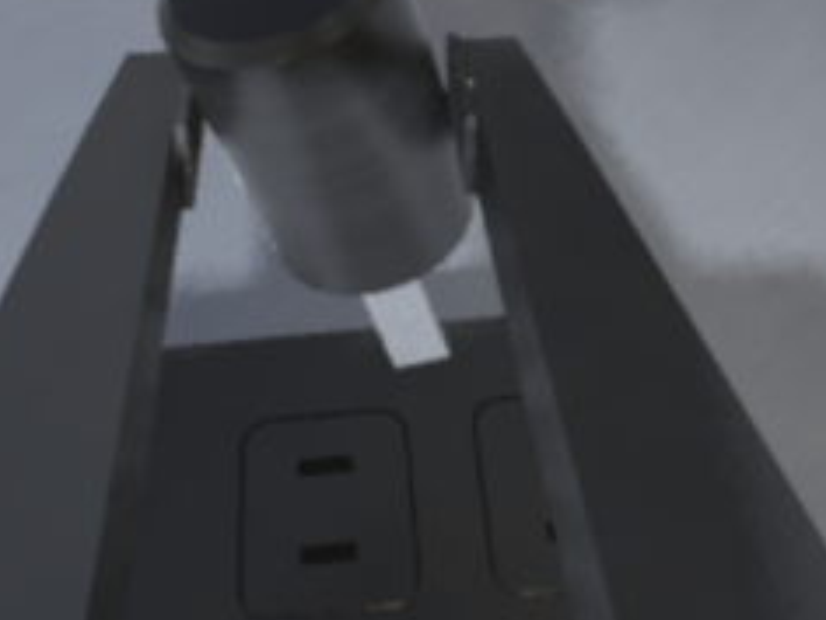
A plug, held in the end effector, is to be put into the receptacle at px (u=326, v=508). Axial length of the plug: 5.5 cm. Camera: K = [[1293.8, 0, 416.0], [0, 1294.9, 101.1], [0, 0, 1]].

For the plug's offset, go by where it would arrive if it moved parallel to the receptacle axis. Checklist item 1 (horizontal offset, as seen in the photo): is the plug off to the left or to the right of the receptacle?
Right
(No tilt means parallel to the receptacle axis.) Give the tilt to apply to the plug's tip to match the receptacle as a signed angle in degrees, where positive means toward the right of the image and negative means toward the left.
-11.4°
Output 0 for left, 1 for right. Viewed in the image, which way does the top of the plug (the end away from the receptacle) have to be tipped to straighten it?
1
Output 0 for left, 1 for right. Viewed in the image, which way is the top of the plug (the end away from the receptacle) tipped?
0
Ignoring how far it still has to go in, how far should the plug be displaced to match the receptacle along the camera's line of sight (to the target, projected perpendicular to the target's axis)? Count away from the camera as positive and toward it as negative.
-4.7 mm
